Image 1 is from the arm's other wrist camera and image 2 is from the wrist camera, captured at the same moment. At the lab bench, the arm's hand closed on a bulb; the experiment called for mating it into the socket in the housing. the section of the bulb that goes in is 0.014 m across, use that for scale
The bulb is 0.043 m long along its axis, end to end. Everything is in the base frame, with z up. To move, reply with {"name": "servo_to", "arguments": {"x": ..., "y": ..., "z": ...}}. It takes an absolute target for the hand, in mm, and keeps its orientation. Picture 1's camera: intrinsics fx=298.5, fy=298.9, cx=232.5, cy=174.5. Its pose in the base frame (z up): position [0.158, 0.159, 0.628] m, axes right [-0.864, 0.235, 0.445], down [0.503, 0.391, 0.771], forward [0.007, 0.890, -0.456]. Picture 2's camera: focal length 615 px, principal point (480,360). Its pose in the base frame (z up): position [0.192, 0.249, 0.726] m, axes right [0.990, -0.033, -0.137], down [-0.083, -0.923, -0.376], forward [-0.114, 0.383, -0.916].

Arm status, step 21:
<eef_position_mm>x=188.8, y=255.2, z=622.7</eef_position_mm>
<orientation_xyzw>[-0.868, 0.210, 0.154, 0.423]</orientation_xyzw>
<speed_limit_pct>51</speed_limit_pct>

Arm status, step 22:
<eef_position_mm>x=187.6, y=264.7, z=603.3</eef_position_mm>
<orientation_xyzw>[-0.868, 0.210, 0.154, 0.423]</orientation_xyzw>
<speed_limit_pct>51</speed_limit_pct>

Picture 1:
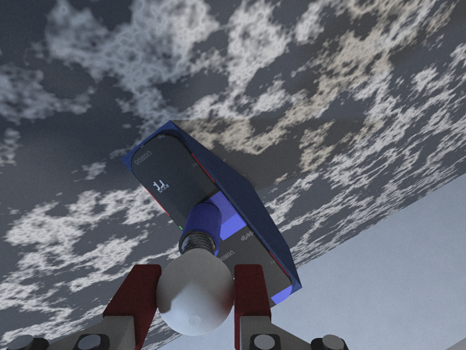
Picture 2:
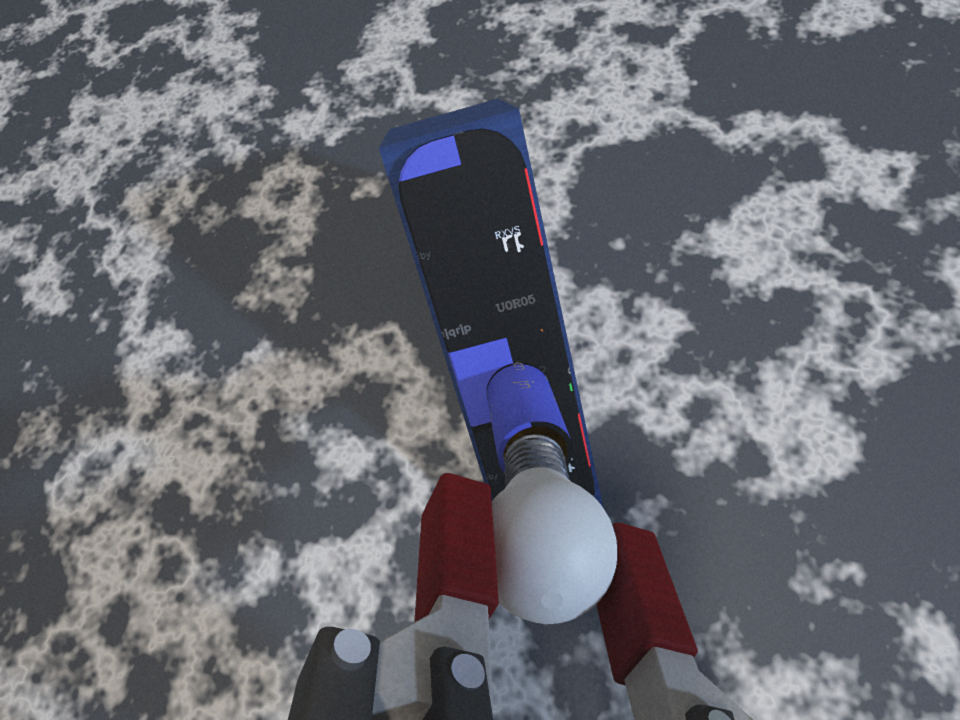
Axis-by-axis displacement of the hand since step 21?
x=-1.2, y=9.5, z=-19.4
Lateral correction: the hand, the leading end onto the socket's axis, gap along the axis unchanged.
{"name": "servo_to", "arguments": {"x": 188.1, "y": 265.3, "z": 603.8}}
